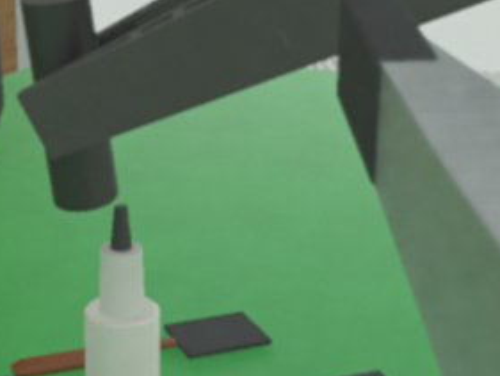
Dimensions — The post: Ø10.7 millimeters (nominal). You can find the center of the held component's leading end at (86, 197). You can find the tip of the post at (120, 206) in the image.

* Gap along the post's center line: 2.2 mm
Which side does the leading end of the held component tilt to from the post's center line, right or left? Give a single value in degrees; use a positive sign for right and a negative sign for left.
7
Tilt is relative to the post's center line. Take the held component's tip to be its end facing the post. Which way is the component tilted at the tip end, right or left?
Right
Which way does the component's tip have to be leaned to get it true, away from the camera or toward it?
Toward
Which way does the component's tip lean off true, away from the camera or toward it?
Away
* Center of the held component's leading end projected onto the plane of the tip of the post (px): (86, 206)
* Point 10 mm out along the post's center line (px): (120, 164)
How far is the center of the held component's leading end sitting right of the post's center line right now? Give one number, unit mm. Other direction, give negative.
-7.9
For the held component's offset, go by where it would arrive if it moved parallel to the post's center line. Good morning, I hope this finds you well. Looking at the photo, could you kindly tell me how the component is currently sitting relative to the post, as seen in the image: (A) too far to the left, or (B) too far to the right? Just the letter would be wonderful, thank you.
A
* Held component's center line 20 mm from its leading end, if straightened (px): (84, 113)
